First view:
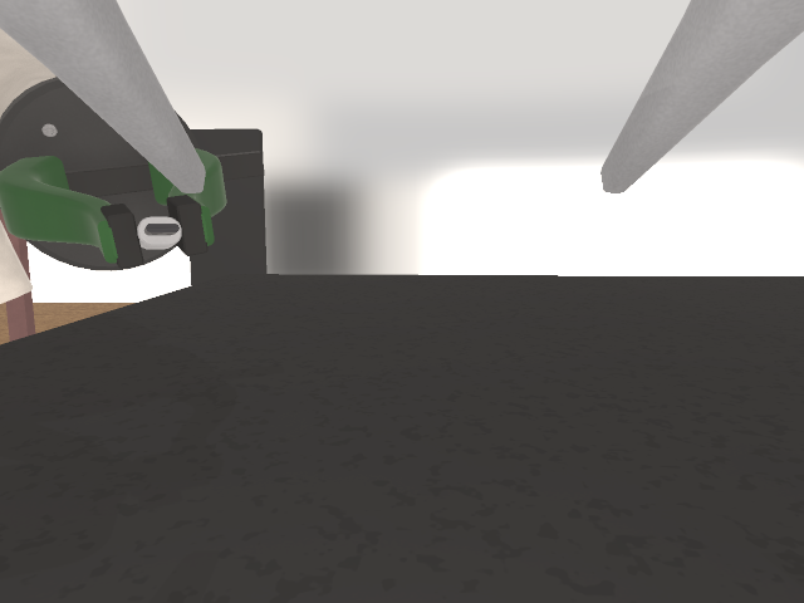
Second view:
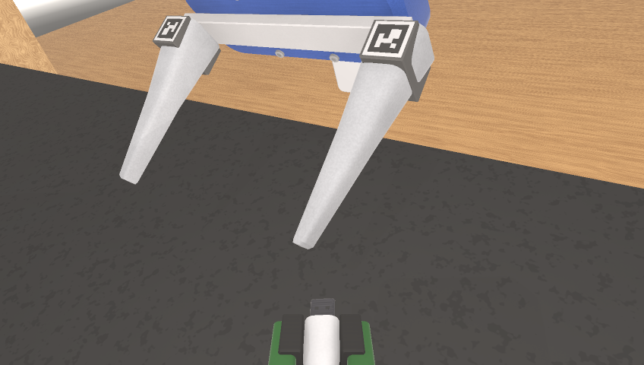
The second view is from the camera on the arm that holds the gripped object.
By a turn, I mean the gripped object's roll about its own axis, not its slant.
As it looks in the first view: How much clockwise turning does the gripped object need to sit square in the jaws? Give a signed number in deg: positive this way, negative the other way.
-10
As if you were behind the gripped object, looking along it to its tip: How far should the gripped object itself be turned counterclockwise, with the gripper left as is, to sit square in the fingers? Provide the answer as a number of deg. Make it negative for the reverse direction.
-10
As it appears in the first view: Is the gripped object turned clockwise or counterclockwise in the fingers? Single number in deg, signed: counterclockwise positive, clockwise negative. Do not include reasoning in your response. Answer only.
-10
